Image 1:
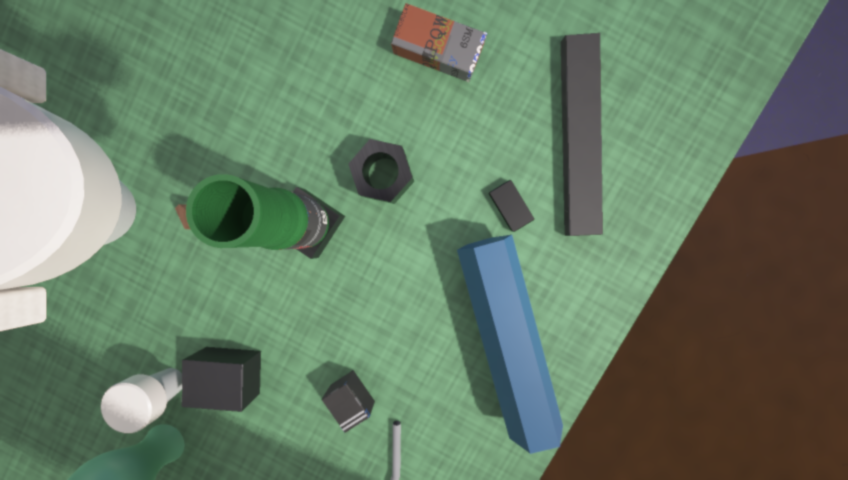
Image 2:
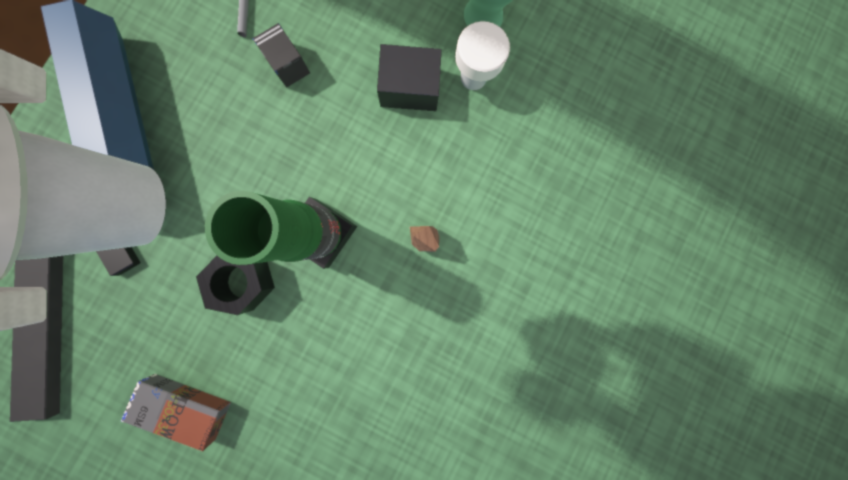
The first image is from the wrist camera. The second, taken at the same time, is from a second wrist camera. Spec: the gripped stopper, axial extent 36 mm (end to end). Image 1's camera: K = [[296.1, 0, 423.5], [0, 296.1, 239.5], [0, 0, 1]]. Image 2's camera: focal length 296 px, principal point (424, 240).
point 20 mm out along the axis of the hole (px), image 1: (184, 205)
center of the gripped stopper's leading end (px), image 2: (141, 205)
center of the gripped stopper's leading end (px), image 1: (85, 207)
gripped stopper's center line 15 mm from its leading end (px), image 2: (52, 198)
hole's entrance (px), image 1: (222, 211)
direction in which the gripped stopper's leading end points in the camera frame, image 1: [-0.37, 0.01, 0.93]
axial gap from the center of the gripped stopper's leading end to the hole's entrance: 47.4 mm
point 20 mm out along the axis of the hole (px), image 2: (206, 225)
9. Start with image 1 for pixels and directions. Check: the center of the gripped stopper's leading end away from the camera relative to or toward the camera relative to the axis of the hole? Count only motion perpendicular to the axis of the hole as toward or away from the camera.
away
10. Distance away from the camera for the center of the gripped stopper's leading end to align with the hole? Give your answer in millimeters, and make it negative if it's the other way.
-3.2
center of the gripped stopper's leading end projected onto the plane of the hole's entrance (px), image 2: (250, 218)
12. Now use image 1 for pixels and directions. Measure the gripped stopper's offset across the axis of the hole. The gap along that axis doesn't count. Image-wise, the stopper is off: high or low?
Low
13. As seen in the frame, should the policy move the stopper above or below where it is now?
Above
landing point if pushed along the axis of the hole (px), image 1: (214, 220)
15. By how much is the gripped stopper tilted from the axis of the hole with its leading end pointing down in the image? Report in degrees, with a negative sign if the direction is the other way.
3
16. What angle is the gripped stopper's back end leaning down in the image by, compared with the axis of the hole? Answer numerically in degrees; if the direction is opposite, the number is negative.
-3
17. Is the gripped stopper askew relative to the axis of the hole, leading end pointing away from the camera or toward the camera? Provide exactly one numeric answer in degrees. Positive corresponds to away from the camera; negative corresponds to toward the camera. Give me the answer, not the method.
21
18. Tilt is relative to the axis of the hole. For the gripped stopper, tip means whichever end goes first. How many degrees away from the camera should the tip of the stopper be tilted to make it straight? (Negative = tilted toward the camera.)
-21°
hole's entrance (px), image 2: (241, 227)
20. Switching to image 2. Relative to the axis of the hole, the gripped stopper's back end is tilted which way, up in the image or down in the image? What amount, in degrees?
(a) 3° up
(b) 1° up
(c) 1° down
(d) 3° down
d
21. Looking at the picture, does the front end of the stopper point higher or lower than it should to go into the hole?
higher
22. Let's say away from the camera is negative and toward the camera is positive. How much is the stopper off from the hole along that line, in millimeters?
+3.3 mm
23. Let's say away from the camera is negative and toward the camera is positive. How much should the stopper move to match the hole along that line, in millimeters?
-3.3 mm
